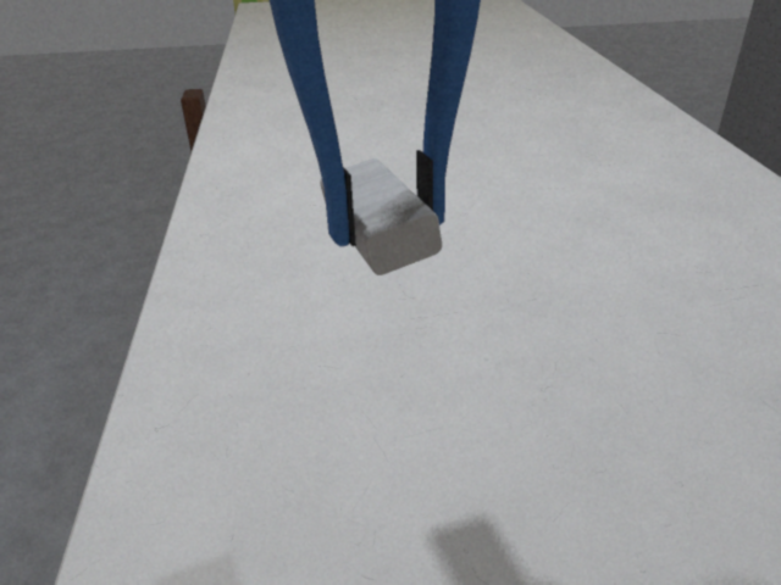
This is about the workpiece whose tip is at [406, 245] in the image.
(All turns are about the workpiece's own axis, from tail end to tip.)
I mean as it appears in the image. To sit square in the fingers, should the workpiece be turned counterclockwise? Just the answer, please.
no
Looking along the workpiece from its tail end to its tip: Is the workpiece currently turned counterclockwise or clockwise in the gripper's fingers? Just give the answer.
clockwise
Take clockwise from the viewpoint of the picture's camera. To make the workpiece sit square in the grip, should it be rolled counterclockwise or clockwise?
clockwise
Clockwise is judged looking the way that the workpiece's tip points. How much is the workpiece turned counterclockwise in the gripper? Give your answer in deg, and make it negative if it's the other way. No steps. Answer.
-10
